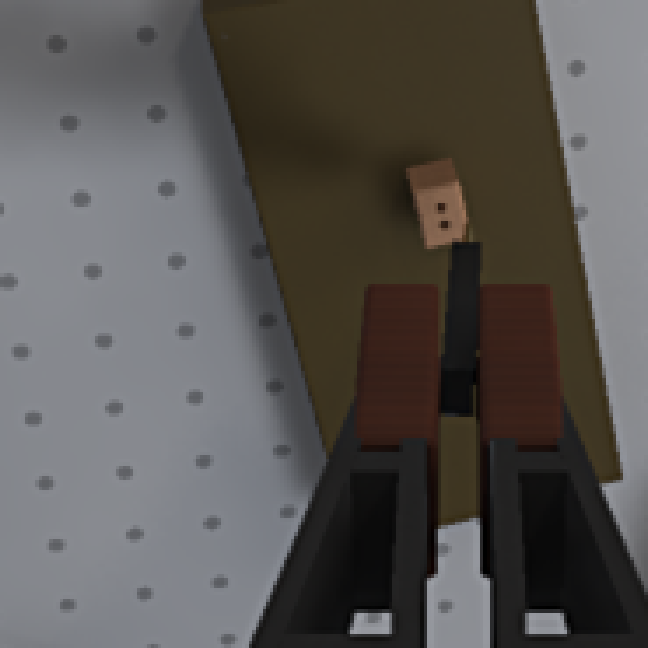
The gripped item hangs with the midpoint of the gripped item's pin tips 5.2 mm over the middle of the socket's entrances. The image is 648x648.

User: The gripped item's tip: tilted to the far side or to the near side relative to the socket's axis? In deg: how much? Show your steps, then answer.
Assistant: Tip at (467, 235)
30 mm back along its center line: (458, 380)
If it were straight, that would be at (513, 386)
The difference has a component of 18.2 px to the near side
At about 8.01 px/mm, that's 18.2 / 8.01 = 2.3 mm
Its tail end leans asin(2.3 / 30) = 4° that way, so its tip points to the far side
Answer: Far side, 4°
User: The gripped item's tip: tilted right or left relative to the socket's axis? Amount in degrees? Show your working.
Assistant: Tip at (467, 235)
30 mm back along its center line: (458, 380)
If it were straight, that would be at (513, 386)
The difference has a component of 51.9 px left
At about 9.79 px/mm, that's 51.9 / 9.79 = 5.3 mm
Its tail end leans asin(5.3 / 30) = 10° that way, so its tip points right
Answer: Right, 10°
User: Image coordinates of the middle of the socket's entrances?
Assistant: (442, 216)
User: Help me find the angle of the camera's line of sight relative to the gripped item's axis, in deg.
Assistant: 29°
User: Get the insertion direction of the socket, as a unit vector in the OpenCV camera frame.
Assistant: [-0.15, -0.36, 0.92]
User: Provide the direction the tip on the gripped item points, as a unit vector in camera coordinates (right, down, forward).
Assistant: [0.04, -0.34, 0.94]
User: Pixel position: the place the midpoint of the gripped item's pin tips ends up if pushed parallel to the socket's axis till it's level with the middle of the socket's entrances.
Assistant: (460, 214)
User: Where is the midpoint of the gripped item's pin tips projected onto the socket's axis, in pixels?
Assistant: (448, 238)
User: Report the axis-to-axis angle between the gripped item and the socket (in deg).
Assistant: 11°
